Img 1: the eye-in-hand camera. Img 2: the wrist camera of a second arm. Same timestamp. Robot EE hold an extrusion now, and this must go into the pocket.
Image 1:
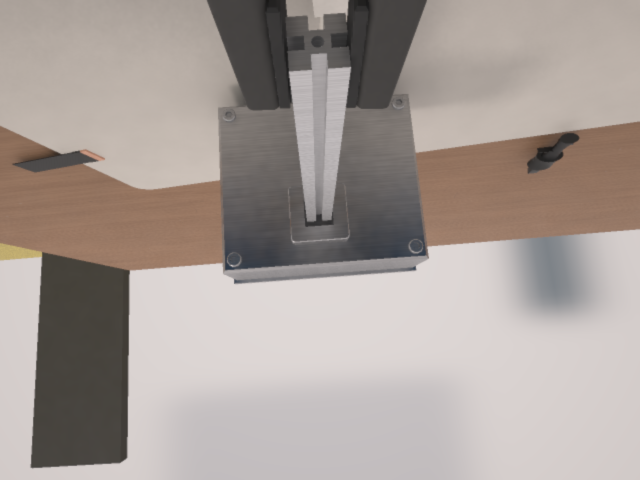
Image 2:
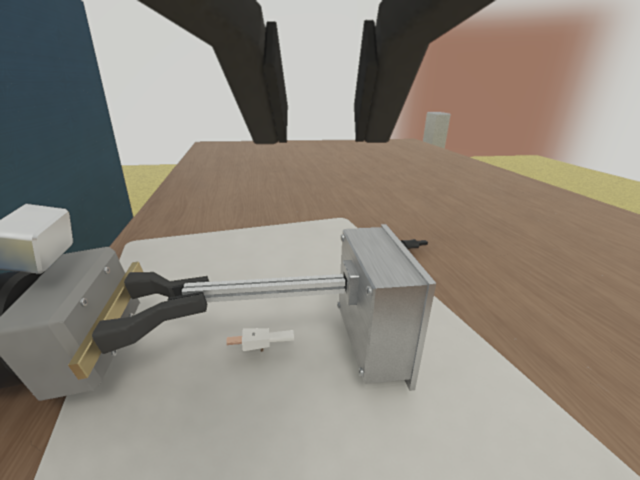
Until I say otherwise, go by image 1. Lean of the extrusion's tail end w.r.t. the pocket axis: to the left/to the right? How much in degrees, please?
0 degrees
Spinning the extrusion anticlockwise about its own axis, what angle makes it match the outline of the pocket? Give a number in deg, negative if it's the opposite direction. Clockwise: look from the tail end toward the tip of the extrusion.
0
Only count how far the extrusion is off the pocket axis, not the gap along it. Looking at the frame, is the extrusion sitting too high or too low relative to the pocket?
Too high
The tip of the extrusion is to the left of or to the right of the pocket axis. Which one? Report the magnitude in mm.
0 mm
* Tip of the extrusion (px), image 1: [318, 209]
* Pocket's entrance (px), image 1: [318, 212]
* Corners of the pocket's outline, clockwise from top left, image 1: [303, 199], [331, 197], [333, 224], [305, 226]
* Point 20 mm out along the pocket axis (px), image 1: [318, 199]
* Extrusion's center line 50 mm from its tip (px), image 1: [318, 168]
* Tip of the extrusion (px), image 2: [343, 283]
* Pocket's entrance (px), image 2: [345, 282]
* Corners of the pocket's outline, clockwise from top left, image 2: [343, 271], [347, 279], [346, 293], [342, 284]
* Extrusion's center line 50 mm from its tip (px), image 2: [273, 288]
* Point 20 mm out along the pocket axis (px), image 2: [317, 284]
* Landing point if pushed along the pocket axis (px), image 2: [345, 283]
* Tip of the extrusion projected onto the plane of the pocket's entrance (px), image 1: [318, 209]
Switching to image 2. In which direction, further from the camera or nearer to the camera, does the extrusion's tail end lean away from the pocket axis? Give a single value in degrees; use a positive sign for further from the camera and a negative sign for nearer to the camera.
0
